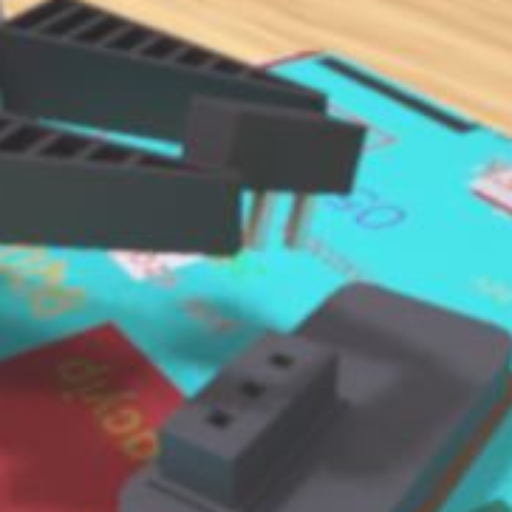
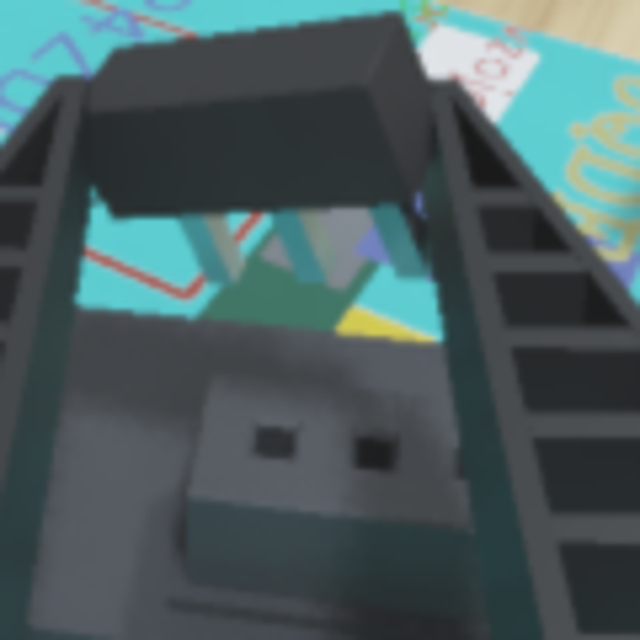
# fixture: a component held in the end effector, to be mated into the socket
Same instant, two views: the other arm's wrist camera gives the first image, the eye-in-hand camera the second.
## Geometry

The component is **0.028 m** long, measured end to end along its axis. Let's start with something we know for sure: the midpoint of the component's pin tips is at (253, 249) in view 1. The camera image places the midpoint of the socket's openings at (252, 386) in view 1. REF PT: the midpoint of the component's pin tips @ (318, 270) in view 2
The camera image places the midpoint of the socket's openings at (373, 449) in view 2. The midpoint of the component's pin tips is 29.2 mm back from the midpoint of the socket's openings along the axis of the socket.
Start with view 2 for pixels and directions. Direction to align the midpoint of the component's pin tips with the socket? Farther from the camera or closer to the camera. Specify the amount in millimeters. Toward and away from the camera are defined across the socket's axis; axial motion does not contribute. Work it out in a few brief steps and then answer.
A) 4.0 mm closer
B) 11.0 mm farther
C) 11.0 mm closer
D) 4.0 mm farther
View 2: bottom at (318, 270), socket at (373, 449)
View 1: bottom at (253, 249), socket at (252, 386)
Let g be the gap along the axis, d the offset away from view 2's camera, and s the offset to the right in view 2
s ≈ -6.8 mm
In view 2 it looks 16.9 mm out along the axis: 0.68 g + 0.73 d + 0.02 s = 16.9
In view 1 it looks 27.8 mm out along the axis: 0.78 g - 0.31 d - 0.54 s = 27.8
Solving: g = 29.3 mm, d = -4.0 mm
Answer: D
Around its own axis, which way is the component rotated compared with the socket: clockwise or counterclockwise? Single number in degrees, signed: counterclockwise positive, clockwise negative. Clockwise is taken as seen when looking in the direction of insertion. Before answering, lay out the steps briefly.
Across its bottom, its midline runs from (213, 273) to (433, 267)
Matched to the socket, that would run from (205, 296) to (437, 244)
So it's rolled about 15° clockwise
Answer: -15
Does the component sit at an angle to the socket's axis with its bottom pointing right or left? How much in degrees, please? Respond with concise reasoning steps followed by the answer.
Bottom at (318, 270)
20 mm back along its center line: (253, 121)
If it were straight, that would be at (321, 118)
The difference has a component of 68.3 px left
At about 9.34 px/mm, that's 68.3 / 9.34 = 7.3 mm
Its top leans asin(7.3 / 20) = 21° that way, so its bottom points right
Answer: Right, 21 degrees
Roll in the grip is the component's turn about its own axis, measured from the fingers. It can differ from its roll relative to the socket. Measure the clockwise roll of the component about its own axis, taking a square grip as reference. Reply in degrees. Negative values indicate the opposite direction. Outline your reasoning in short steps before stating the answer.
Across its bottom, its midline runs from (213, 273) to (433, 267)
Square in the fingers, that would run from (203, 307) to (436, 232)
So it's rolled about 23° clockwise
Answer: 23
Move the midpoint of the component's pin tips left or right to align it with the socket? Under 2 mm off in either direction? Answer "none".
Right
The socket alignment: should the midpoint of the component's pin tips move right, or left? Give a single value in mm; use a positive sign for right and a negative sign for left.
6.8
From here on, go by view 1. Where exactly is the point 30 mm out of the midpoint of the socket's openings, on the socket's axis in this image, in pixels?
(252, 266)
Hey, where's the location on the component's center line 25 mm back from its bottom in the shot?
(281, 125)
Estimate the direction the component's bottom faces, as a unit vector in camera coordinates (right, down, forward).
[-0.21, 0.92, 0.33]
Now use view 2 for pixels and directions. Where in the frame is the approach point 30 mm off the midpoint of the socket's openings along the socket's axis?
(380, 244)
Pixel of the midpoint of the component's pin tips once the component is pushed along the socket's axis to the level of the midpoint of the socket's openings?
(315, 472)
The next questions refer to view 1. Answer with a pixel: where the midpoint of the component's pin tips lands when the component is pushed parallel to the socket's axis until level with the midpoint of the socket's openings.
(252, 364)
